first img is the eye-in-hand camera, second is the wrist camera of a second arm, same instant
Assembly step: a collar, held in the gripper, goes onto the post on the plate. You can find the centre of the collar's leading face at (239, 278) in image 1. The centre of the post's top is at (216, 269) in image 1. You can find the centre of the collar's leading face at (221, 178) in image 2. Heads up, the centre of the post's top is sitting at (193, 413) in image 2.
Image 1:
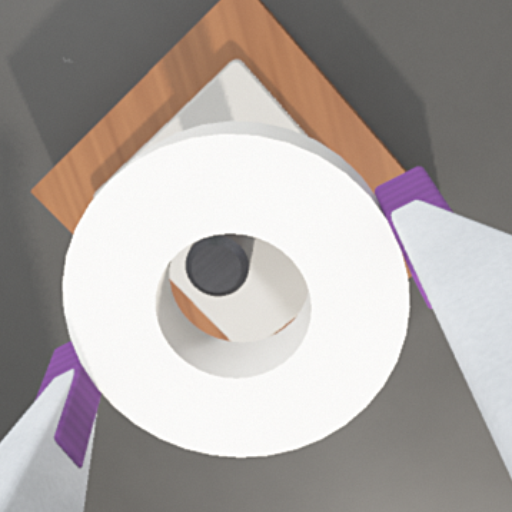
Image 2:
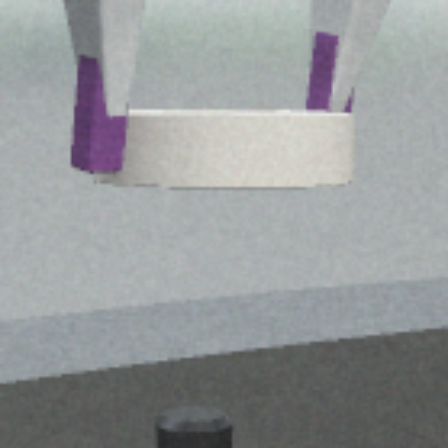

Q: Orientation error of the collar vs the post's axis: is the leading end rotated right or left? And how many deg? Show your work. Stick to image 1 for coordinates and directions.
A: Leading end at (239, 278)
10 mm back along its center line: (235, 297)
If it were straight, that would be at (235, 297)
The difference has a component of 0.0 px right
At about 5.57 px/mm, that's 0.0 / 5.57 = 0.0 mm
Its back end leans asin(0.0 / 10) = 0° that way
Final answer: 0°

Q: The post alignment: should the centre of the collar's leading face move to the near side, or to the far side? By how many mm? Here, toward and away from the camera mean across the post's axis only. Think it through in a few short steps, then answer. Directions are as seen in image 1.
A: Image 1: leading end at (239, 278), post at (216, 269)
Image 2: leading end at (221, 178), post at (193, 413)
Let g be the gap along the axis, d the offset away from image 1's camera, and s the offset to the right in image 1
s ≈ 5.5 mm
In image 1 it looks 0.3 mm out along the axis: 0.35 g + 0.94 d - 0.04 s = 0.3
In image 2 it looks 54.1 mm out along the axis: 0.97 g - 0.25 d - 0.01 s = 54.1
Solving: g = 51.1 mm, d = -18.5 mm
Final answer: 18.5 mm to the far side

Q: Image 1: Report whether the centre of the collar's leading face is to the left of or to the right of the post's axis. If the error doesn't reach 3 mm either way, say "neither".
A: right

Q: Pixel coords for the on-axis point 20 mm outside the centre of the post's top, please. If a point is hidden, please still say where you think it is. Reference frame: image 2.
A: (194, 325)

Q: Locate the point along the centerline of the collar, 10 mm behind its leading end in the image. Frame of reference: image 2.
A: (221, 134)

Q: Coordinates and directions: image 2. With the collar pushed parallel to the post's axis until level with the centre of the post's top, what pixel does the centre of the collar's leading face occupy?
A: (220, 394)

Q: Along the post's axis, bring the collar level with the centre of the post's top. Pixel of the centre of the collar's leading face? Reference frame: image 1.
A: (254, 210)
